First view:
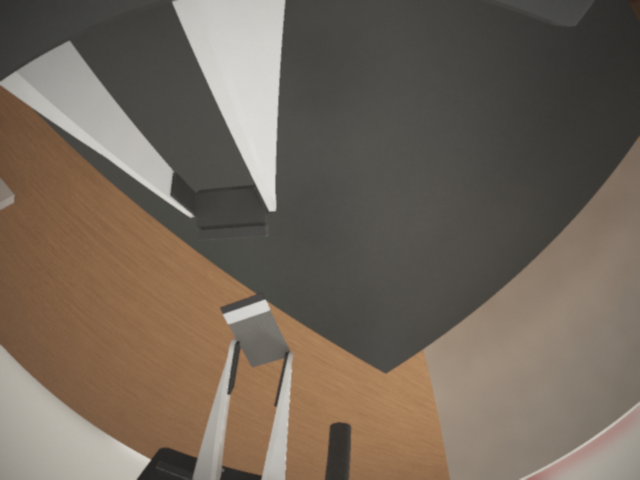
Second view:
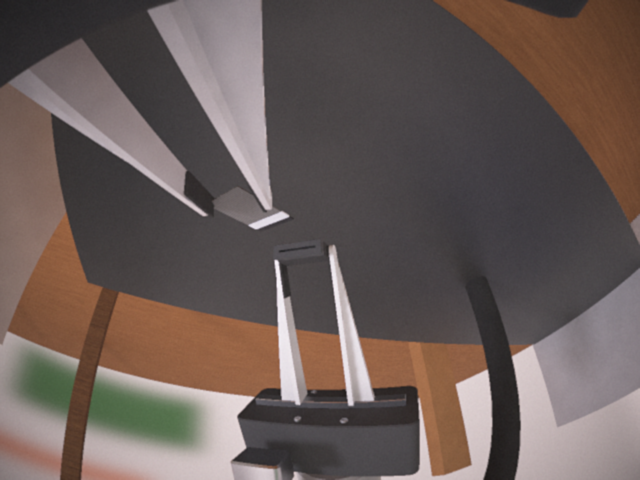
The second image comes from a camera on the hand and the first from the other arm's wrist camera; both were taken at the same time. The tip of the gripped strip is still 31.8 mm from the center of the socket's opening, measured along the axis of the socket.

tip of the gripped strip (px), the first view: (240, 300)
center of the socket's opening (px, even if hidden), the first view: (233, 238)
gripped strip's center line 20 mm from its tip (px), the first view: (256, 333)
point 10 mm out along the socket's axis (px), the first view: (235, 258)
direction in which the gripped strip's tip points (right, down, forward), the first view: [-0.35, -0.92, -0.19]
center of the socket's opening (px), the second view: (296, 248)
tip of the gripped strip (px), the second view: (276, 225)
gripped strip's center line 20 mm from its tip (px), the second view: (250, 211)
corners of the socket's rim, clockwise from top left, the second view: (278, 250), (315, 245), (315, 247), (278, 252)
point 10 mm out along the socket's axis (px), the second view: (290, 244)
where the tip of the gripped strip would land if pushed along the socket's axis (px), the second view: (297, 241)
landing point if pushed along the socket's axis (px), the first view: (234, 237)

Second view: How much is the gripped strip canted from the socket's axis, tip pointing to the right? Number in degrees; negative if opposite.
18.1

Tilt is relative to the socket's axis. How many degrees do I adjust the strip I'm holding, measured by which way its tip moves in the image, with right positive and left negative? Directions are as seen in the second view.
-18.1°

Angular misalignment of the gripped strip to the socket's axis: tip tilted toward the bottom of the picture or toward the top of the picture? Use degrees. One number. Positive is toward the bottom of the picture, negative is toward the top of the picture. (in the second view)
4.9

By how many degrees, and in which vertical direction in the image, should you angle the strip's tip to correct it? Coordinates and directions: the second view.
4.9° up

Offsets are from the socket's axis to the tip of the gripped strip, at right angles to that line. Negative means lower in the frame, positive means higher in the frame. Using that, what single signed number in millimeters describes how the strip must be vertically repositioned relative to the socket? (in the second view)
-5 mm

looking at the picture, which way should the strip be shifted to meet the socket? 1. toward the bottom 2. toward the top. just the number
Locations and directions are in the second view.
1

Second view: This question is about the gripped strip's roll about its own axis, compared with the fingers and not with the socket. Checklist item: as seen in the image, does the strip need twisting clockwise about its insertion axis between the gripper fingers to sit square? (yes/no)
No

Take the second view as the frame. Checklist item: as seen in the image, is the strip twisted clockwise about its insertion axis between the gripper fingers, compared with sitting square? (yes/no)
Yes

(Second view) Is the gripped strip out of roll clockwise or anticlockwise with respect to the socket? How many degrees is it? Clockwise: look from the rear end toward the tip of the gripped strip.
anticlockwise, 0.7°

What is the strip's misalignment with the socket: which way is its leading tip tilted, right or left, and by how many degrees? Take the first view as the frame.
Left, 18.7 degrees

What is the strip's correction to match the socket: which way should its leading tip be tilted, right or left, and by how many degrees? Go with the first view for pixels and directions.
Right, 18.7 degrees
